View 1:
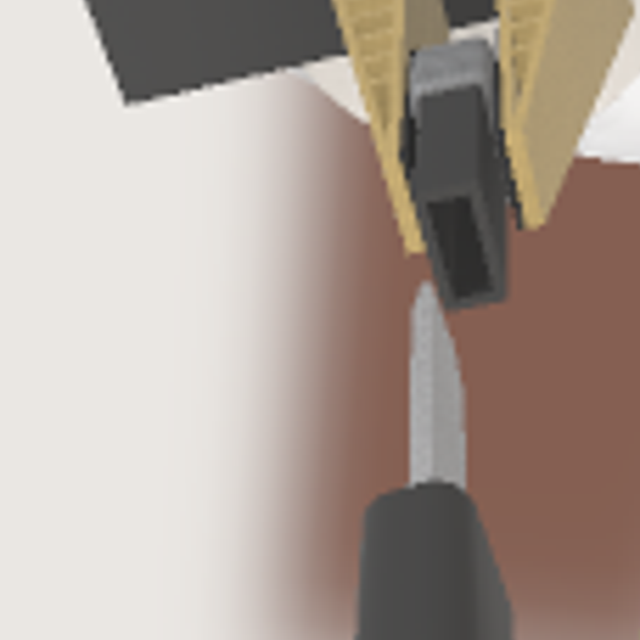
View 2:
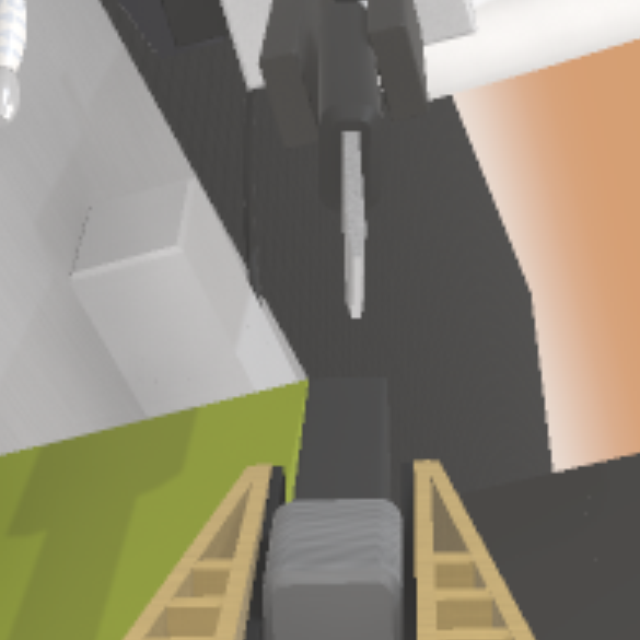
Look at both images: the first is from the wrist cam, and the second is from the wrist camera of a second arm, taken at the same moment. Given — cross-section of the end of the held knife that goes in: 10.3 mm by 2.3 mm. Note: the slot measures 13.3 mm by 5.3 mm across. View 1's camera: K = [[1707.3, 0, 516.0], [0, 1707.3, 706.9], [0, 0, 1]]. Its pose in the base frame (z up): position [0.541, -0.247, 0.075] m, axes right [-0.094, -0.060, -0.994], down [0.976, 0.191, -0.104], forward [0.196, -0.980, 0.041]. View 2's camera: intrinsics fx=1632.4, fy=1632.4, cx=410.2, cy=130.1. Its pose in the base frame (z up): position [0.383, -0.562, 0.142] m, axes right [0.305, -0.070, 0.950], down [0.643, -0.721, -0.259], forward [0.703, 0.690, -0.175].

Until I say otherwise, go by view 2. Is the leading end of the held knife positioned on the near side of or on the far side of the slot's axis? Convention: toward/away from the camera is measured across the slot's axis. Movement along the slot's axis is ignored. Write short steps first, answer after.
View 2: tip at (356, 288), slot at (350, 447)
View 1: tip at (438, 318), slot at (460, 248)
Let g be the gap along the axis, d the offset away from view 2's camera, and s the offset to the right in view 2
s ≈ -0.5 mm
In view 2 it looks 19.6 mm out along the axis: 0.44 g - 0.9 d = 19.6
In view 1 it looks 7.4 mm out along the axis: 0.45 g + 0.83 d + 0.33 s = 7.4
Solving: g = 30.0 mm, d = -7.1 mm
=> near side
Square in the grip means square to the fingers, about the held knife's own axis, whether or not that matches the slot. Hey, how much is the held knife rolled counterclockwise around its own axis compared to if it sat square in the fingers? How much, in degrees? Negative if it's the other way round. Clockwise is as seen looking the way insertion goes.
16
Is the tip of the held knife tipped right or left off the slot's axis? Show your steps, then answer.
Tip at (356, 288)
50 mm back along its center line: (350, 156)
If it were straight, that would be at (365, 173)
The difference has a component of 16.0 px left
At about 6.49 px/mm, that's 16.0 / 6.49 = 2.5 mm
Its back end leans asin(2.5 / 50) = 3° that way, so its tip points right
=> right
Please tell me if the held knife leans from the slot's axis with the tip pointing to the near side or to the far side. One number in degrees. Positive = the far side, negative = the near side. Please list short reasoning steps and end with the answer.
Tip at (356, 288)
50 mm back along its center line: (350, 156)
If it were straight, that would be at (365, 173)
The difference has a component of 15.9 px to the near side
At about 6.23 px/mm, that's 15.9 / 6.23 = 2.6 mm
Its back end leans asin(2.6 / 50) = 3° that way, so its tip points to the far side
=> 3
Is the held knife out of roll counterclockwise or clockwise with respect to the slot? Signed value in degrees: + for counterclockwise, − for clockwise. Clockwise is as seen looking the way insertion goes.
3
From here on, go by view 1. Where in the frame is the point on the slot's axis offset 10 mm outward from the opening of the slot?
(459, 287)
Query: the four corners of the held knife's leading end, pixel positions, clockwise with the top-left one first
(421, 285), (431, 282), (454, 350), (444, 353)
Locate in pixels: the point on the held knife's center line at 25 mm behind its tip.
(438, 432)
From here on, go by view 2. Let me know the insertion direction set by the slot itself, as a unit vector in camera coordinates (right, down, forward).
[0.01, 0.26, -0.96]
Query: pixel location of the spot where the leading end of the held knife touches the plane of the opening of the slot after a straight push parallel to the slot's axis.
(349, 386)
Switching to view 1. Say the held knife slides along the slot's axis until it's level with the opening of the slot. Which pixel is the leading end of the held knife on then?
(444, 195)
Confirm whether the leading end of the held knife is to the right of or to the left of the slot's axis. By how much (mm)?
2.3 mm left
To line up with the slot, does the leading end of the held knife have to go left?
no
